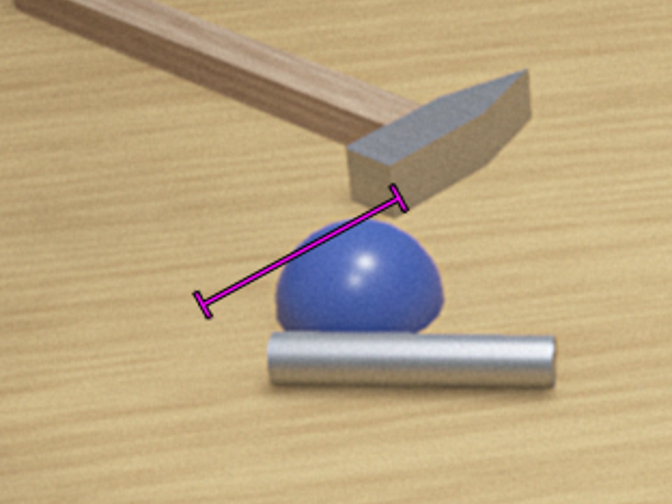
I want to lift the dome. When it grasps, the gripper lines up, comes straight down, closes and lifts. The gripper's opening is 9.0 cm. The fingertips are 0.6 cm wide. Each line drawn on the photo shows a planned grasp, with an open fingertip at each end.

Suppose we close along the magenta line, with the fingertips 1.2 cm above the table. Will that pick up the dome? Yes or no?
No
